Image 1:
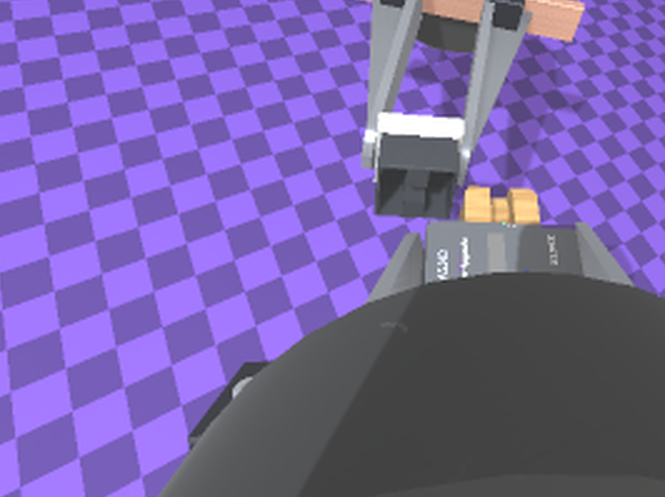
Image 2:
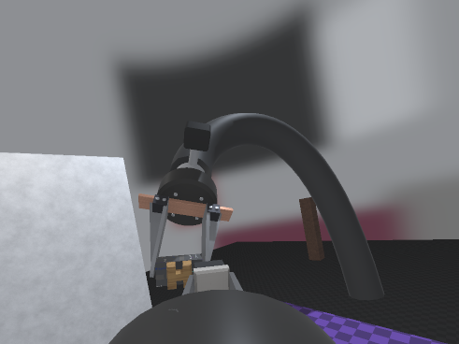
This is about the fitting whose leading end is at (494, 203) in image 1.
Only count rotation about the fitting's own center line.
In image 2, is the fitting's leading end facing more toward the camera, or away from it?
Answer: Toward
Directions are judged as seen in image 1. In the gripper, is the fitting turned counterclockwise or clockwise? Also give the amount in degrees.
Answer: Clockwise, 11°
